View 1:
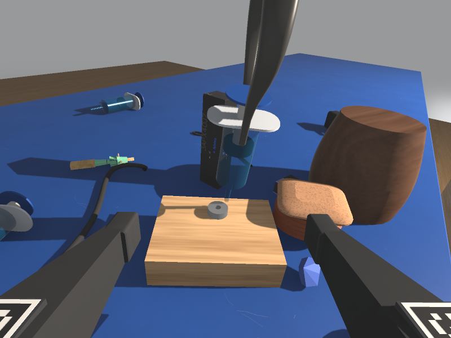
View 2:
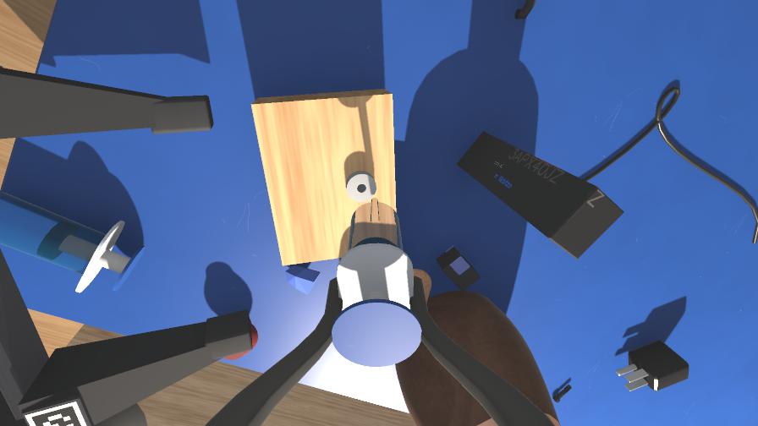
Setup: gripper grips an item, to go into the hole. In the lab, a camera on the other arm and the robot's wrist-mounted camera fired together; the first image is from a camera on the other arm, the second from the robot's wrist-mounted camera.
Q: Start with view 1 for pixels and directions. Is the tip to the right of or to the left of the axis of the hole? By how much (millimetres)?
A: right, 6.2 mm

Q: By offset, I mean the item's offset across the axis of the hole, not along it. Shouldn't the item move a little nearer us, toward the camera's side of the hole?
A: Yes

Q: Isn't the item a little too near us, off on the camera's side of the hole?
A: No

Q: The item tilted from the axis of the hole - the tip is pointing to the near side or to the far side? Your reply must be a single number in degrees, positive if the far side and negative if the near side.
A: +9

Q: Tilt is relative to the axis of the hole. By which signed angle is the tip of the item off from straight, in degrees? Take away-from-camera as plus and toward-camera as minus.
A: +9°

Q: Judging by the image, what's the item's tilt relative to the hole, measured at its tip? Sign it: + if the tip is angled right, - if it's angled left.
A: -4°

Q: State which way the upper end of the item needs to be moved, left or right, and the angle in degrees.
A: Left, 4 degrees
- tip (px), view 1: (226,200)
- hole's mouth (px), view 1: (218,207)
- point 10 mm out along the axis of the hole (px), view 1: (218,197)
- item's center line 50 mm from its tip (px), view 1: (236,150)
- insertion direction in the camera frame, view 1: [-0.08, 0.85, 0.51]
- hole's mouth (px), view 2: (361,188)
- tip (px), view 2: (374,200)
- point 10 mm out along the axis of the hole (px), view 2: (364,195)
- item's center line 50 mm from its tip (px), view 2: (375,255)
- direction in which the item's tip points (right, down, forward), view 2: [-0.01, -0.46, 0.89]
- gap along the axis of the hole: 2.2 mm
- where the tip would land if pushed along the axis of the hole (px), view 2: (374,198)
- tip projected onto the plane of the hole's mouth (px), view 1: (226,202)
